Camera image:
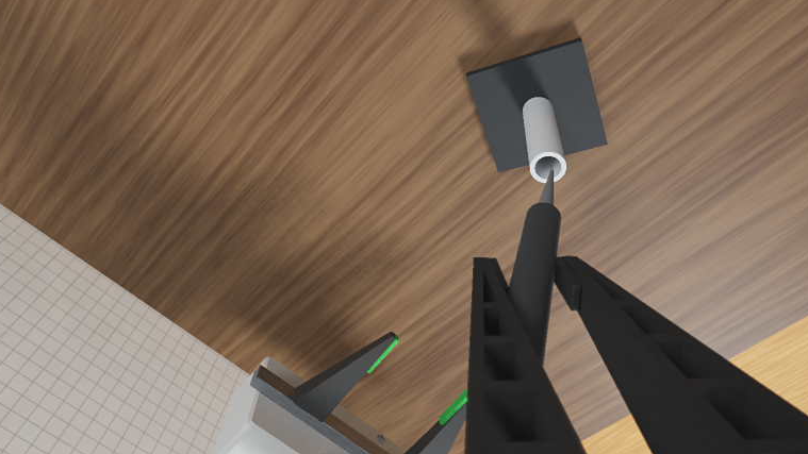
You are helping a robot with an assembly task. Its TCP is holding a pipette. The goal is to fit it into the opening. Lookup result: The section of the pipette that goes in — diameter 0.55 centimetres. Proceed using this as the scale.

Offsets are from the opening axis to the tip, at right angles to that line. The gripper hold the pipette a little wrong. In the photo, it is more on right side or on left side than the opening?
Right side
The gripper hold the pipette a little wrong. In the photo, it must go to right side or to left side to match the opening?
Left side
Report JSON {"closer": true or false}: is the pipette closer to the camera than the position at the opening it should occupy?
{"closer": true}
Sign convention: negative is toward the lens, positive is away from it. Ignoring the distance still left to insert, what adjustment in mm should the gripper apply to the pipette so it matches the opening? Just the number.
5.3
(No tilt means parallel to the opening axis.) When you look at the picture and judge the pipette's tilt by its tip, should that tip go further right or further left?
The tip should go further left.
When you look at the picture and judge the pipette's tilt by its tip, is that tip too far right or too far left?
The tip is too far right.
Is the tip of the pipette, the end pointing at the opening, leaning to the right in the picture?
Yes
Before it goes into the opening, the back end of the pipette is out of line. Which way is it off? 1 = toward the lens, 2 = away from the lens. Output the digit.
1
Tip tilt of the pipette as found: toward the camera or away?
As found, the tip is tilted 9.1° away from the camera.
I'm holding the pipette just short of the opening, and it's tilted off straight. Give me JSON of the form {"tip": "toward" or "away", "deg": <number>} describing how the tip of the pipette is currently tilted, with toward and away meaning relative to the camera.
{"tip": "away", "deg": 9.1}
